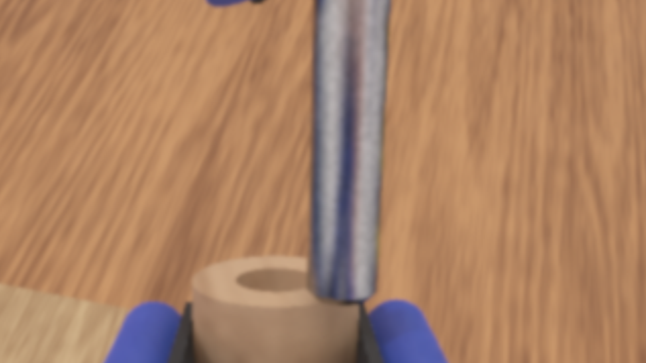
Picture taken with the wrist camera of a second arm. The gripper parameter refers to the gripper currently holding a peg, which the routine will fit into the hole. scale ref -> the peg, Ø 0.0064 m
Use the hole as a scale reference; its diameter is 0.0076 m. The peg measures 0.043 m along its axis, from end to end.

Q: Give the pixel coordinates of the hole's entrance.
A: (275, 279)

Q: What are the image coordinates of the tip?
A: (342, 297)

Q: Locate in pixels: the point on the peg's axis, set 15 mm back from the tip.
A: (347, 128)

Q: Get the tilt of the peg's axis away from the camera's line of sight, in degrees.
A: 72

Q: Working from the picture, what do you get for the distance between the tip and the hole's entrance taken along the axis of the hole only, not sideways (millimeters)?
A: 0.2

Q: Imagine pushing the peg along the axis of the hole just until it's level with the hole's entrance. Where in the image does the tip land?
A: (341, 298)

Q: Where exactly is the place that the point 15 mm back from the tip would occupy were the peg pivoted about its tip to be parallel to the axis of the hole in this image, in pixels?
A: (346, 128)

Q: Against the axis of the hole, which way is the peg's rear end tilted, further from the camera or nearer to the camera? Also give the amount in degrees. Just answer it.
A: 0°

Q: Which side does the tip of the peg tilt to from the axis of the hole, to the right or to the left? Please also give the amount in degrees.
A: 0°

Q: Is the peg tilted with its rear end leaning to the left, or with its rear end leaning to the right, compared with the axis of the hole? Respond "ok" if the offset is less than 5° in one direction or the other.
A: ok

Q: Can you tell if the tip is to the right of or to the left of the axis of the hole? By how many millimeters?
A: 6.1 mm right

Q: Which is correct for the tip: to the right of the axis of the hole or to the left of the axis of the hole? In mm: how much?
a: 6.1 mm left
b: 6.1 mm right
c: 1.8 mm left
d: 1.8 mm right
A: b

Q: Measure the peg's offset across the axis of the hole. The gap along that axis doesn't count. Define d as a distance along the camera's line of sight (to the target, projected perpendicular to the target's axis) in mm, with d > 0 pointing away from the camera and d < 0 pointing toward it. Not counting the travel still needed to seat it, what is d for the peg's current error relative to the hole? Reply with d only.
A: -5.5
